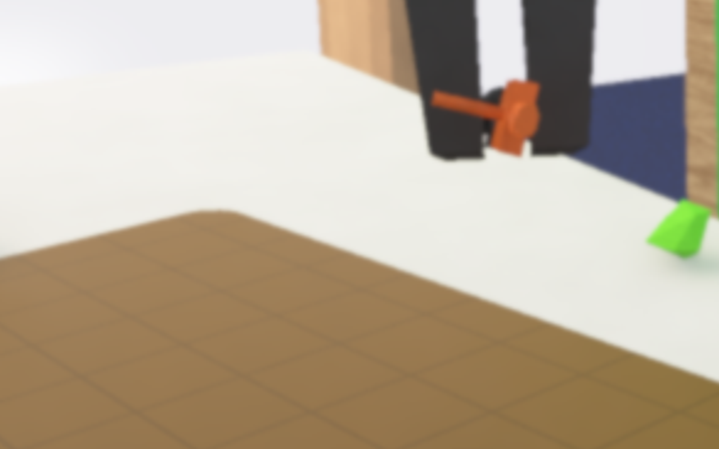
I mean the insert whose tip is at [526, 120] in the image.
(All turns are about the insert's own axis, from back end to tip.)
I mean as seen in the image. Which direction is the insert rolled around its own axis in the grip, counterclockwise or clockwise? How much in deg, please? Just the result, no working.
clockwise, 16.4°

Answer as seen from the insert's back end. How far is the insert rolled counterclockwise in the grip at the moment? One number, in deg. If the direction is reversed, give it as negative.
16.4

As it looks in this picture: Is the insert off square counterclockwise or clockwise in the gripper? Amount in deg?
clockwise, 16.4°
